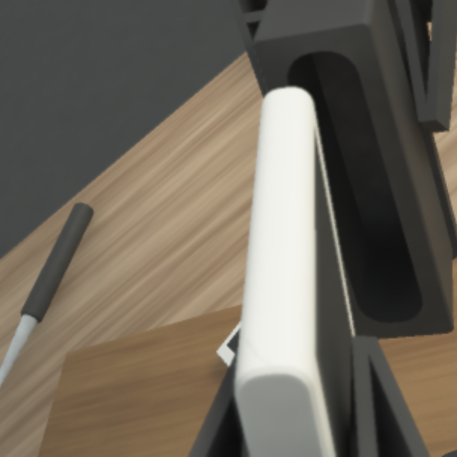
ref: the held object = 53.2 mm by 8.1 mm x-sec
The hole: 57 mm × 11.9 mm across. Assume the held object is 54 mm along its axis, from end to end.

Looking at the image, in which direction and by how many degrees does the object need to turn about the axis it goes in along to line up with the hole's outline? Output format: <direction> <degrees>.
counterclockwise 6

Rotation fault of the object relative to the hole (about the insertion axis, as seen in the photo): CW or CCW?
CW

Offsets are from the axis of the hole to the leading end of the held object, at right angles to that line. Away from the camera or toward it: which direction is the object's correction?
Toward the camera.

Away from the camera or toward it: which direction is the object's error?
Away from the camera.

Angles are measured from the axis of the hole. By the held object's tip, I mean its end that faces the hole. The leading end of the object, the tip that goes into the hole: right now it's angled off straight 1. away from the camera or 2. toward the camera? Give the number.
1

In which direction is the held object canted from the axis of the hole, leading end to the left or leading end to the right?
left

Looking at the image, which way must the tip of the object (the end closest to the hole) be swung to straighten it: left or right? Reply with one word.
right

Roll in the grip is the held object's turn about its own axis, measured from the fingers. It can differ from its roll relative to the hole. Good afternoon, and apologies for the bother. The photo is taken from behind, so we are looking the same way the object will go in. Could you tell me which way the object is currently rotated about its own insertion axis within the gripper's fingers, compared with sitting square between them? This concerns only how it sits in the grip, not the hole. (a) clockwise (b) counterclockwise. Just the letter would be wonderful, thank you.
b

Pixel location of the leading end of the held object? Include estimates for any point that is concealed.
[310, 225]

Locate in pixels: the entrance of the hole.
[357, 195]

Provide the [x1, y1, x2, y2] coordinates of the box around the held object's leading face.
[268, 89, 349, 346]

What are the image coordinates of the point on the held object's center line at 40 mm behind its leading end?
[310, 439]

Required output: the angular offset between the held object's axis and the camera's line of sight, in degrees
39°

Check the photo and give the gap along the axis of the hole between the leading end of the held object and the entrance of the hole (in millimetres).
6.5 mm

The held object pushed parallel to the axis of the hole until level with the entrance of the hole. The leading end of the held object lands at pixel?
[315, 199]
